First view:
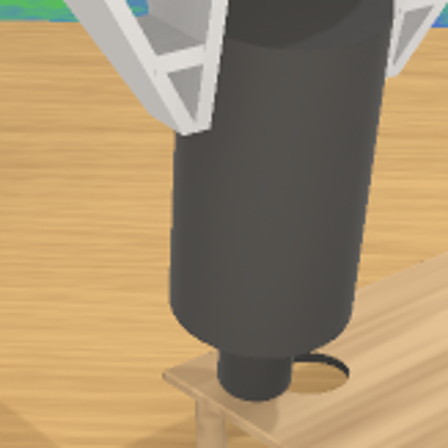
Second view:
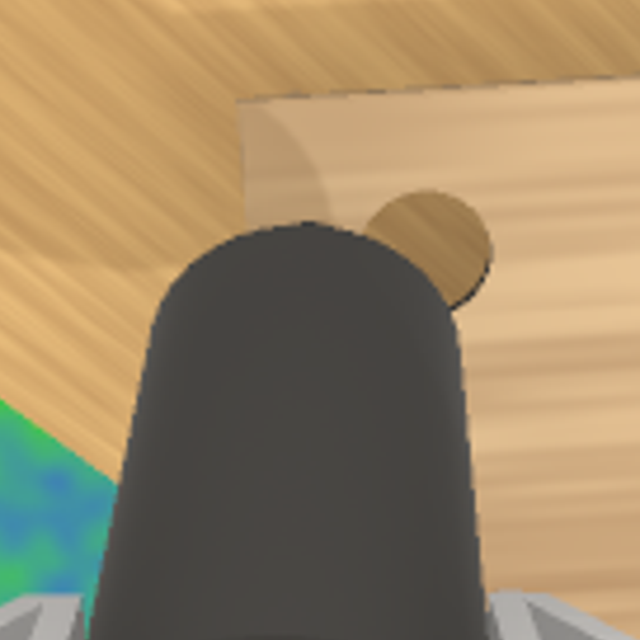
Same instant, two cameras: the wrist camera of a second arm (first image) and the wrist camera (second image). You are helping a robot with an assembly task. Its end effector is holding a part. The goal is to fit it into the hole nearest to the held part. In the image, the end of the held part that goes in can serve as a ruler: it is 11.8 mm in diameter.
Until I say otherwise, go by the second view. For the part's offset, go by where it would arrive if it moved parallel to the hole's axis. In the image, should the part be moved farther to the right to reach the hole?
Yes
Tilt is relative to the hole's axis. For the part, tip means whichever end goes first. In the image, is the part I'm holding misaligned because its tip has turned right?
Yes
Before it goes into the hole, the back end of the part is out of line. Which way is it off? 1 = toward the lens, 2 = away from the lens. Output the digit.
2
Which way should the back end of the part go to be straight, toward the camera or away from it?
Toward the camera, by 10°.
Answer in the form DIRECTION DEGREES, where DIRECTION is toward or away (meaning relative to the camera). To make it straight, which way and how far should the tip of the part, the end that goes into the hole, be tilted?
away 10
